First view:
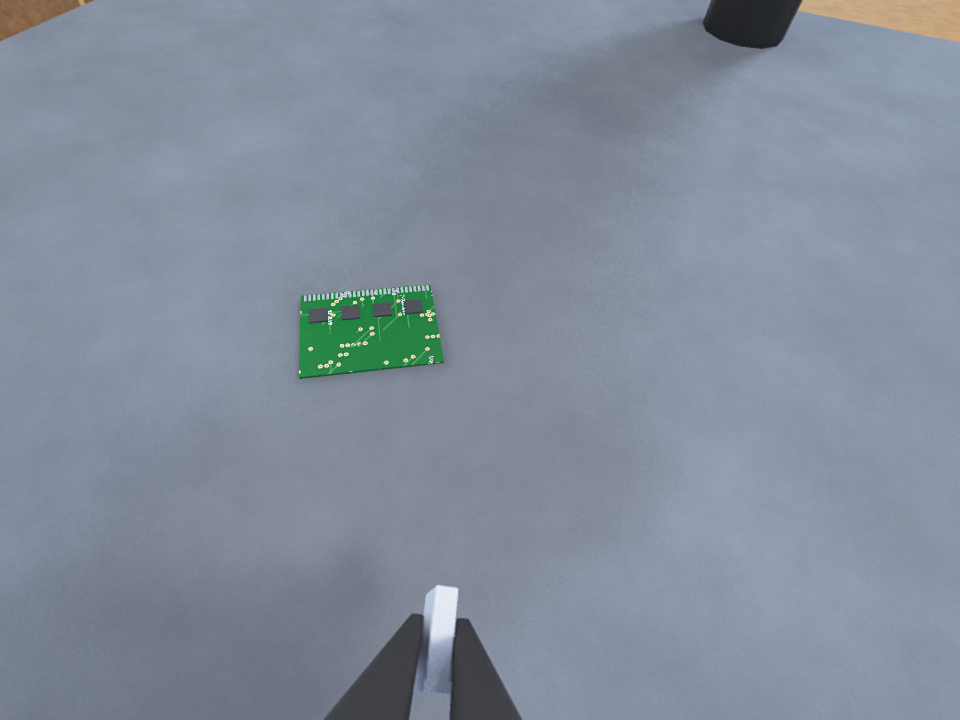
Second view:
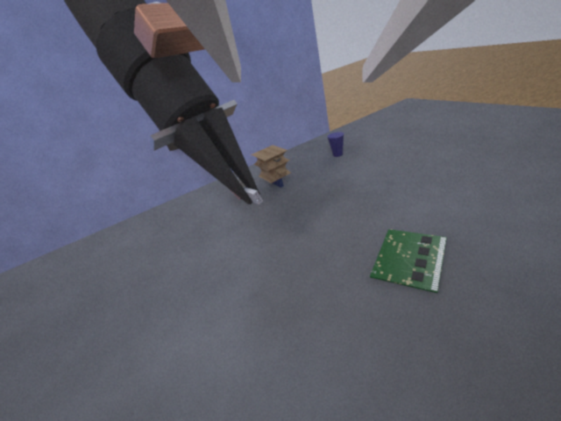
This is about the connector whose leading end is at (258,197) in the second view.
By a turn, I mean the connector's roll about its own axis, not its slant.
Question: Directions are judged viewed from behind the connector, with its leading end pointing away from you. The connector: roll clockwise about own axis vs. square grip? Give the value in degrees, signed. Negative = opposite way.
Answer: 11
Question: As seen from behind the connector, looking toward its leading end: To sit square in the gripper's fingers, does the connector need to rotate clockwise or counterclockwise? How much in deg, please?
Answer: Counterclockwise, 11 degrees
